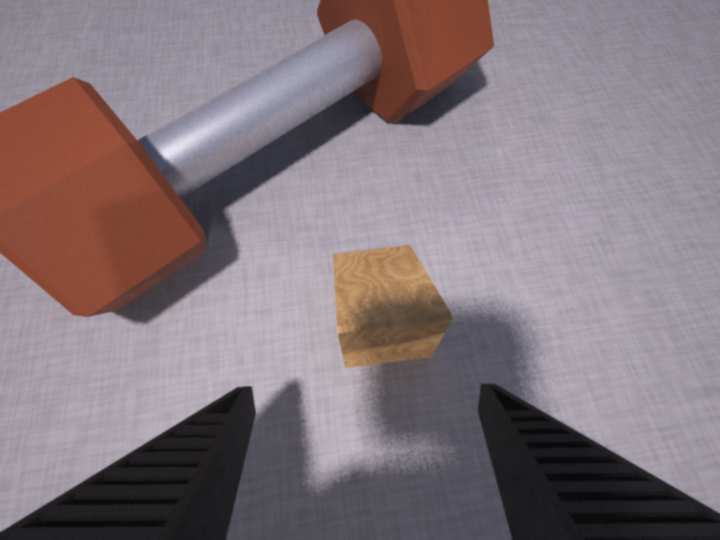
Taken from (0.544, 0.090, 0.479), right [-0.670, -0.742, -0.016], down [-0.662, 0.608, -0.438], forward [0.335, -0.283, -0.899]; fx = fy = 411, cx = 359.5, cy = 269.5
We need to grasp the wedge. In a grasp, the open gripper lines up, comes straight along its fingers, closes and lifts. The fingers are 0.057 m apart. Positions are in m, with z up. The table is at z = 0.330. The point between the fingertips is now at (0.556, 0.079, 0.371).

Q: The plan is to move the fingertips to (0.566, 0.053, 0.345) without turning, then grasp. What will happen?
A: It's held firmly, and lifts cleanly.

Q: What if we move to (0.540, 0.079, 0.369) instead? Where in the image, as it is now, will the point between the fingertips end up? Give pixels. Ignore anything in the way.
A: (409, 449)

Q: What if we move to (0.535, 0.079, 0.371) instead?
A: (425, 465)

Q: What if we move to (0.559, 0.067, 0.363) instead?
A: (390, 364)
